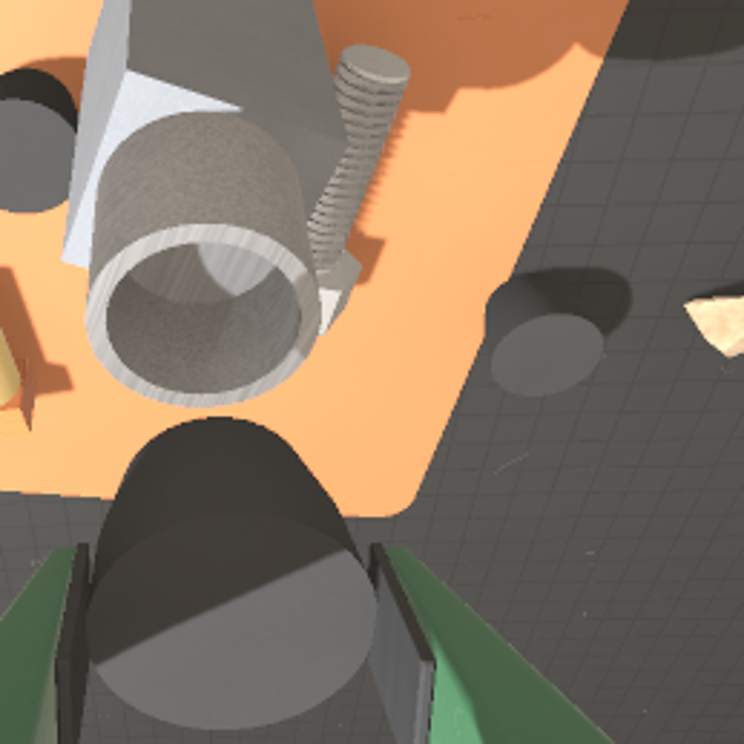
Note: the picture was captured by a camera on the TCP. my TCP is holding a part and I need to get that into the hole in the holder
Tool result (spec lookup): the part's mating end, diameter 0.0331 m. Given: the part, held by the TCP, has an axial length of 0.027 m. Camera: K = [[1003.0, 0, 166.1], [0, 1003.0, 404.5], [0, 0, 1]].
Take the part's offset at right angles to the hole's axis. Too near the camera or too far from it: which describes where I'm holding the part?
Too near the camera.
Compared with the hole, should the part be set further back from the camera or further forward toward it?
Further back
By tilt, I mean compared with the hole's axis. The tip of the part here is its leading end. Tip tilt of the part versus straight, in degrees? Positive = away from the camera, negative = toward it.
+12°
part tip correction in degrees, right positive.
3
